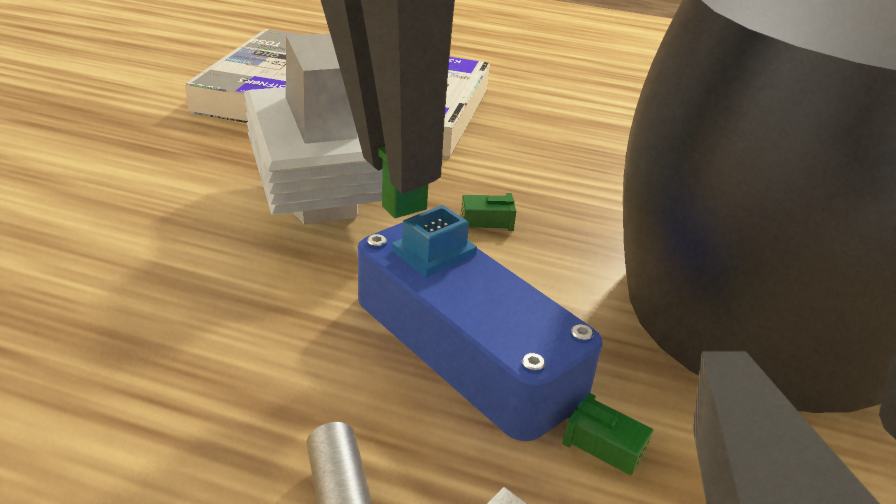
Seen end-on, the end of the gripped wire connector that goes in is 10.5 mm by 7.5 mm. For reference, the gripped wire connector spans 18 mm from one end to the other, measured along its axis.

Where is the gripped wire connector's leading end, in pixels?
(404, 208)
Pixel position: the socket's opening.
(436, 220)
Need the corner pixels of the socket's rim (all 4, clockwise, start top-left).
(411, 220), (442, 207), (460, 220), (430, 233)
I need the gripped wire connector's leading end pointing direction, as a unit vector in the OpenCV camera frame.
[-0.06, 0.82, 0.57]
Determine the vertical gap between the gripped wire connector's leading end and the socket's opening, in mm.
1.5
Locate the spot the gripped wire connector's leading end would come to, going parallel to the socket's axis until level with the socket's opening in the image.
(404, 212)
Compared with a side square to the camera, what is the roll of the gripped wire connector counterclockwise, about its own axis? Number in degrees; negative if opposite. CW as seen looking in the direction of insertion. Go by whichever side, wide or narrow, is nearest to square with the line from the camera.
31
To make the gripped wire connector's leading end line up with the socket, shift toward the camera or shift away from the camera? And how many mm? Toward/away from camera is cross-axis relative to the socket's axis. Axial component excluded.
2.9 mm toward
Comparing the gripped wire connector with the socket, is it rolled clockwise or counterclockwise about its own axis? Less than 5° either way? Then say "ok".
clockwise
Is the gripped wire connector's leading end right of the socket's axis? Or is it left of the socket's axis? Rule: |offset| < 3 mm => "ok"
left
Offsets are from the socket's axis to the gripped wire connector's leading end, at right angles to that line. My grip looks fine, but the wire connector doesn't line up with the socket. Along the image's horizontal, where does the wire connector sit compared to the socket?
To the left of it.
